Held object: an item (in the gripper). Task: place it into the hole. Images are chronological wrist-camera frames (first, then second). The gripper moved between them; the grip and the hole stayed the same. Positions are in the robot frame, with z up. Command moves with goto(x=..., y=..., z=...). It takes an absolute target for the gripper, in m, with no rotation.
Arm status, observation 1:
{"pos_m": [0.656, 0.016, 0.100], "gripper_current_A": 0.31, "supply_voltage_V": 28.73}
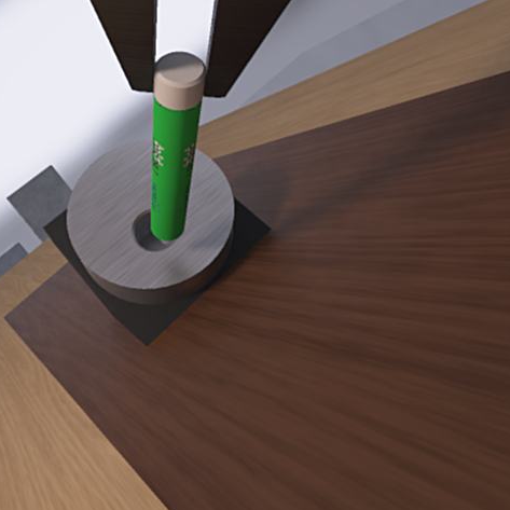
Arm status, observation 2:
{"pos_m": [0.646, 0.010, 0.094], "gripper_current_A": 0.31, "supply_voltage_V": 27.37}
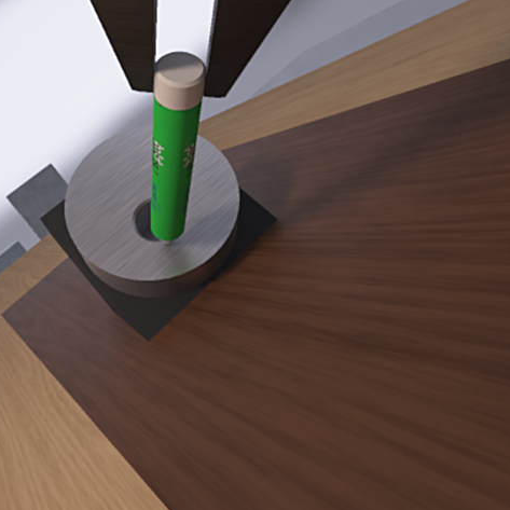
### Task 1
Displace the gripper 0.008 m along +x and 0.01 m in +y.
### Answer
goto(x=0.654, y=0.020, z=0.094)
